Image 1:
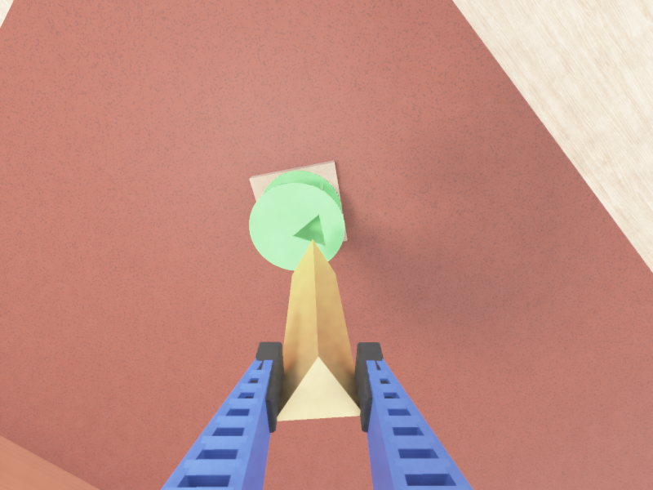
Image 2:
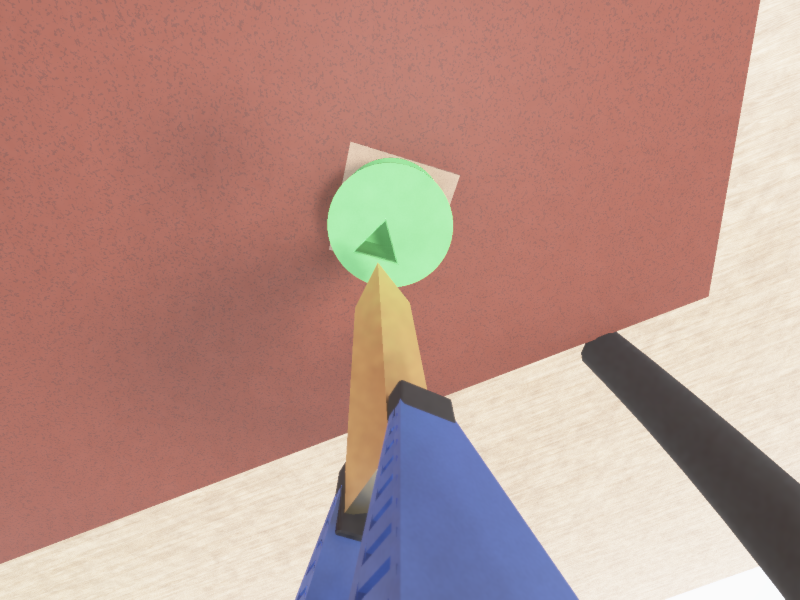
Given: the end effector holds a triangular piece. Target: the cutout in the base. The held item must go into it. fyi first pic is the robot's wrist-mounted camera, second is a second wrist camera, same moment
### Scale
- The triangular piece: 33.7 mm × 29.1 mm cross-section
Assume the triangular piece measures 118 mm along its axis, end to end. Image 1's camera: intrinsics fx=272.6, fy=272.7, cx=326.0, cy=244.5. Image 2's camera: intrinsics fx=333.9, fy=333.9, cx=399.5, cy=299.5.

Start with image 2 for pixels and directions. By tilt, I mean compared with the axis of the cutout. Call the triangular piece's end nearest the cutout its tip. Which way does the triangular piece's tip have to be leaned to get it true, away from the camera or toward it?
Away

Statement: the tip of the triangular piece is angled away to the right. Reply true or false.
false

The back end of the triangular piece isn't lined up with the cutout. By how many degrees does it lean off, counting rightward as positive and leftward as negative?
+5°

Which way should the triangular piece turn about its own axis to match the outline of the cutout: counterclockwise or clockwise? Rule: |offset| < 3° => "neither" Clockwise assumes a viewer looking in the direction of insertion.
Clockwise

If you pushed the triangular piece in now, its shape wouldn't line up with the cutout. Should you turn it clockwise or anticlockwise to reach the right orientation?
Turn it clockwise.

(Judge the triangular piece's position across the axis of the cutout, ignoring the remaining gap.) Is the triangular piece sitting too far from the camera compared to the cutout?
Yes
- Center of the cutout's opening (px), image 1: (312, 232)
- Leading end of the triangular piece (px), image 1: (313, 262)
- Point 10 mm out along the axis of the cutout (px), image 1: (312, 237)
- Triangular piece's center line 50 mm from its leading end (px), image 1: (315, 297)
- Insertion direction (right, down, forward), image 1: [-0.01, -0.45, 0.89]
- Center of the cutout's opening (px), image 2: (378, 245)
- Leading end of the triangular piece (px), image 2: (381, 291)
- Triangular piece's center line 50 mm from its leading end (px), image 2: (384, 345)
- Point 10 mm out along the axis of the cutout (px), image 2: (377, 249)
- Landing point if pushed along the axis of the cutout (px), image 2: (384, 253)
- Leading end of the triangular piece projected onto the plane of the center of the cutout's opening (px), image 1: (315, 226)
